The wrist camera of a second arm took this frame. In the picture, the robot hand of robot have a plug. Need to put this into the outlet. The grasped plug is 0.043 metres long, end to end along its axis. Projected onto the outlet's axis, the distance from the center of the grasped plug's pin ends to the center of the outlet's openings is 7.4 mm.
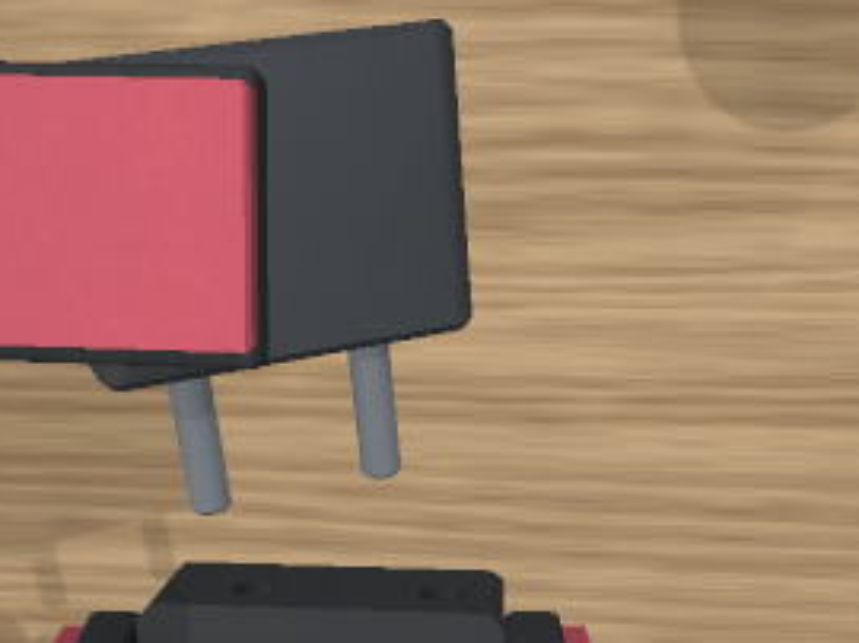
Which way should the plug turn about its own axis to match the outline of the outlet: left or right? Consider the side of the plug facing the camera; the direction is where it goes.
left
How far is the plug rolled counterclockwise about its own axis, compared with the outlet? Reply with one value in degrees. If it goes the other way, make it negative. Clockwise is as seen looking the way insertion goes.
24
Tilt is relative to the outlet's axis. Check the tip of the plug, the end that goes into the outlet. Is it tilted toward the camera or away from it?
Away from it
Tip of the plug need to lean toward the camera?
Yes
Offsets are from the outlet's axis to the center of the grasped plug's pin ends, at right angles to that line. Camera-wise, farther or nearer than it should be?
Farther
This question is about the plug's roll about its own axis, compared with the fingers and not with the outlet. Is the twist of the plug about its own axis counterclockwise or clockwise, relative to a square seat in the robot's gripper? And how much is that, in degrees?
counterclockwise, 23°
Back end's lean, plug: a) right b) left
b
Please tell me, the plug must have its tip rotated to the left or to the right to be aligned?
To the left.
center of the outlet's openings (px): (349,591)
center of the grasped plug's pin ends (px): (298,491)
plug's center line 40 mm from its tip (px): (238,75)
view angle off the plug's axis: 71°
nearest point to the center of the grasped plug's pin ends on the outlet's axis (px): (348,519)
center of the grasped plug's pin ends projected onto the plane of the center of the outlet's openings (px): (300,558)
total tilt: 9°
